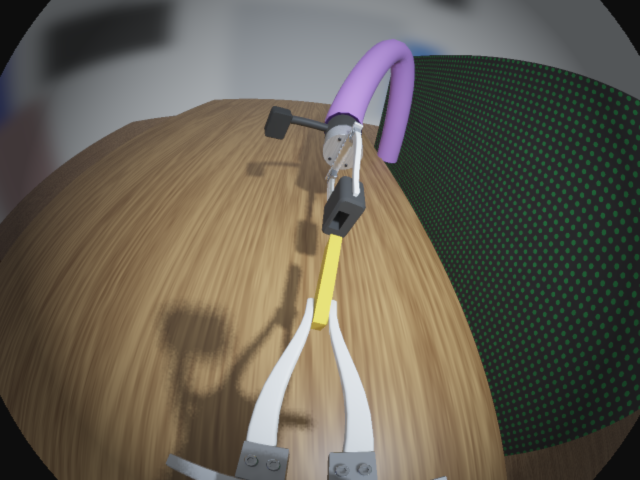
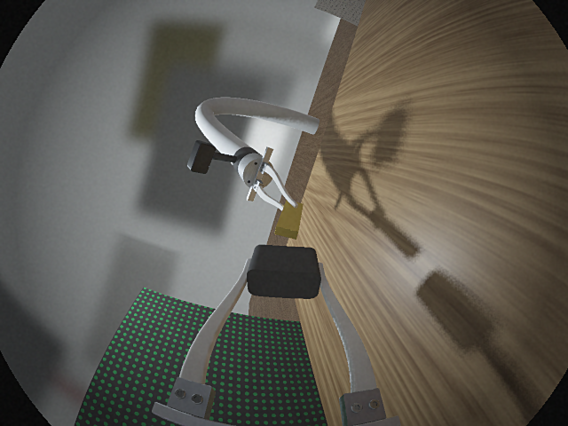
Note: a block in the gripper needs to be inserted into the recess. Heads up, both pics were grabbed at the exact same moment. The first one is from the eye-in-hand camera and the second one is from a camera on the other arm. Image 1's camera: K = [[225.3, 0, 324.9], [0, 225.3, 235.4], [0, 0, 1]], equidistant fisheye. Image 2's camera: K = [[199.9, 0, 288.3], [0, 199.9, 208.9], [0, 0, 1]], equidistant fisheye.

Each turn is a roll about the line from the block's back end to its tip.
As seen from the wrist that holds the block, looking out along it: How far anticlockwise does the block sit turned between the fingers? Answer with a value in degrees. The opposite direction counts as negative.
-11
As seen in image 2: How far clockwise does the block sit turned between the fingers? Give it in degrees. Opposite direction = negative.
-11
